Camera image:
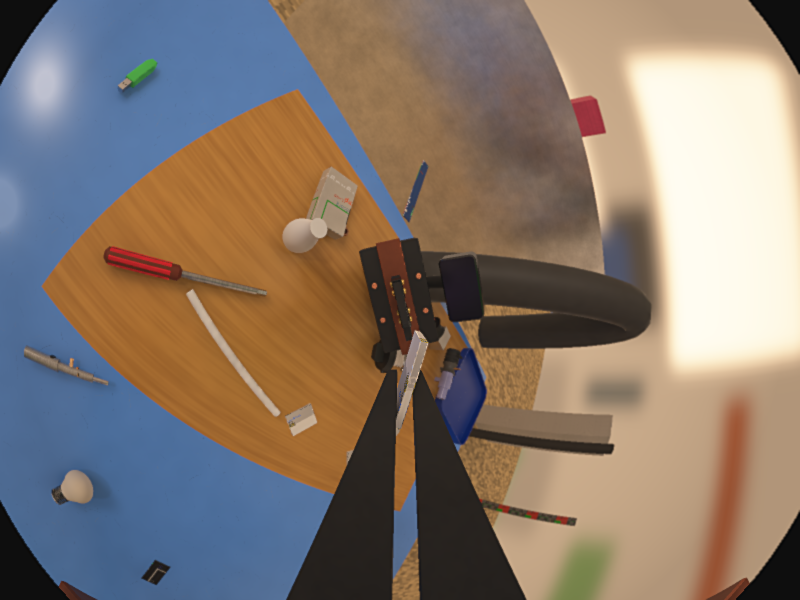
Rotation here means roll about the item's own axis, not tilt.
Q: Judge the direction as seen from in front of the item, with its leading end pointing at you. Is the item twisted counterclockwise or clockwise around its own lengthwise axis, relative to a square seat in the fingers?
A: counterclockwise
